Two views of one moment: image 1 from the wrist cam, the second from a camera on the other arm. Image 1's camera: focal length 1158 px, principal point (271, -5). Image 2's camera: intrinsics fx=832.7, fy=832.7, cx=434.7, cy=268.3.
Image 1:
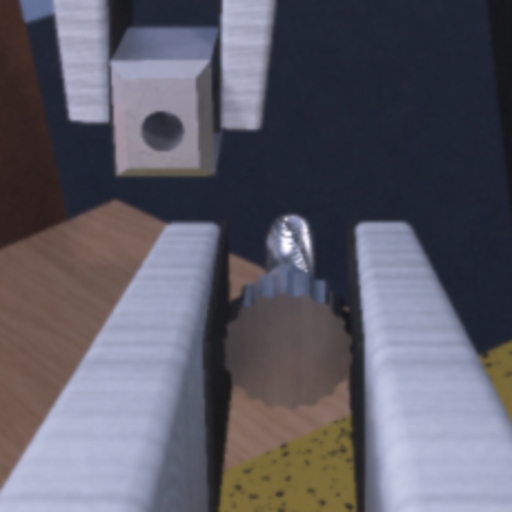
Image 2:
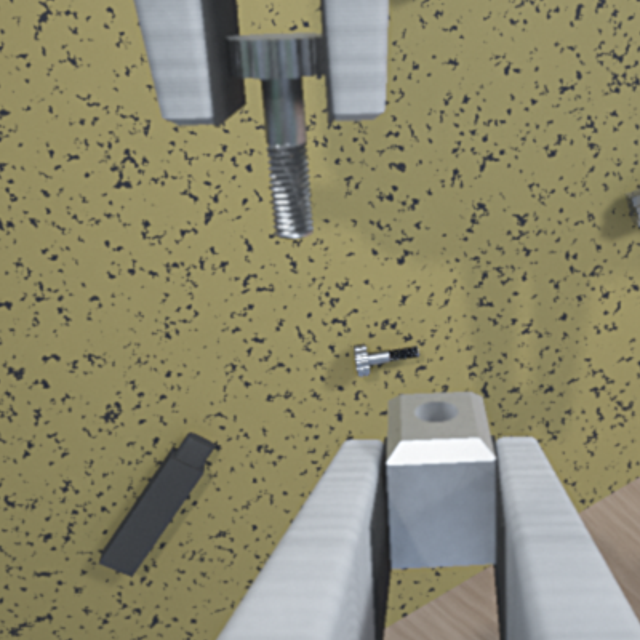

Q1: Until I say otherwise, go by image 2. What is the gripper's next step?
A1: Shift the held bolt 17 mm right and 4 mm towards the camera. Then slide it straight in.
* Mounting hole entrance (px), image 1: (162, 131)
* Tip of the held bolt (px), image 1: (290, 235)
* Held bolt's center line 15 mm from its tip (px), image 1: (288, 304)
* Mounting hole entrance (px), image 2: (436, 411)
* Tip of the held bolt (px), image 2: (294, 233)
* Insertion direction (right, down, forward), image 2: [0.02, 0.95, 0.33]
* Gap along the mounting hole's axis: 24 mm
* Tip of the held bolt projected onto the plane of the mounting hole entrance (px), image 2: (307, 405)
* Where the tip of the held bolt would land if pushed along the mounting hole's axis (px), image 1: (292, 152)
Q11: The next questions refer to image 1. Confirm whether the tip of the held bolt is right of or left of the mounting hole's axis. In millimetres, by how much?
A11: 17 mm right
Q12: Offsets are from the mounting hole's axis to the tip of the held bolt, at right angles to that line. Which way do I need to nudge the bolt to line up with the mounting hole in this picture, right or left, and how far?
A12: Left, 17 mm
